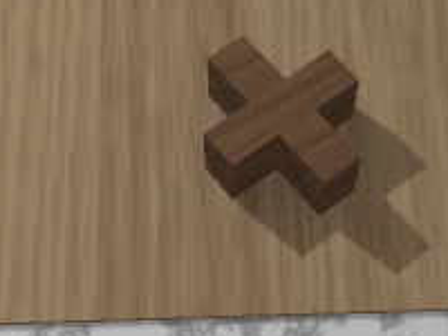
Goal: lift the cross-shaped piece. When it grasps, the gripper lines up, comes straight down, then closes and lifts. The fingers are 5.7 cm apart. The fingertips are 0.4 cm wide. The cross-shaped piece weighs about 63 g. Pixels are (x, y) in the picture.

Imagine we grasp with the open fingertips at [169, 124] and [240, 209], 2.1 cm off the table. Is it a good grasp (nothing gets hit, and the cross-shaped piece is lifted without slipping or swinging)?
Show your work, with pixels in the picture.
Way in: clear.
Between the pads: nothing. They close 0.4 cm to the side of it.
Answer: No
